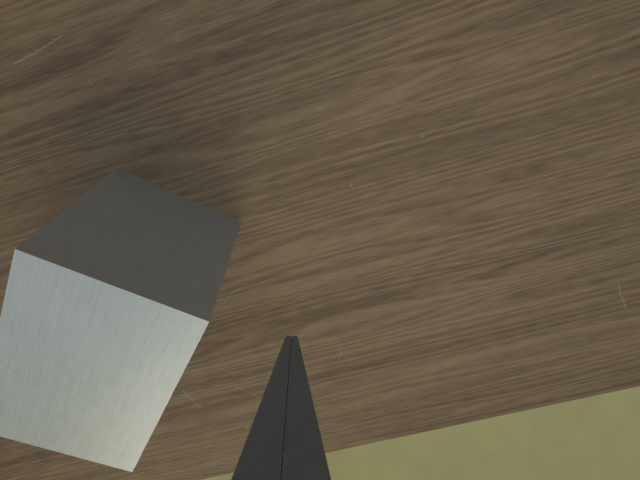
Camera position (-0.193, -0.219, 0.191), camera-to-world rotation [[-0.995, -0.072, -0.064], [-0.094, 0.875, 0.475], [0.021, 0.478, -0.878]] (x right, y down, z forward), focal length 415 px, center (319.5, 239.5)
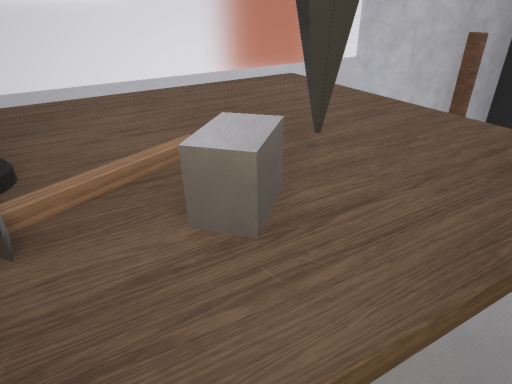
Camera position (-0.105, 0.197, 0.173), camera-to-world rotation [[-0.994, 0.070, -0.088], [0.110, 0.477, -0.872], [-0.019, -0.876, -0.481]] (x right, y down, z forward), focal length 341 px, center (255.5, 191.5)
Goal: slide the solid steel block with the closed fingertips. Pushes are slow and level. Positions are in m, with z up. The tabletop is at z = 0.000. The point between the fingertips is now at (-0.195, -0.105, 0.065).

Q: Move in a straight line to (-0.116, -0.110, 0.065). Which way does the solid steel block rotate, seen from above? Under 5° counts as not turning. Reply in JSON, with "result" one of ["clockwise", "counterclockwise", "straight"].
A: {"result": "counterclockwise"}

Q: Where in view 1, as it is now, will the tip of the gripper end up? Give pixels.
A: (83, 318)

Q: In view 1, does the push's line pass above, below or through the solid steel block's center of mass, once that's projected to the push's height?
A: Above it
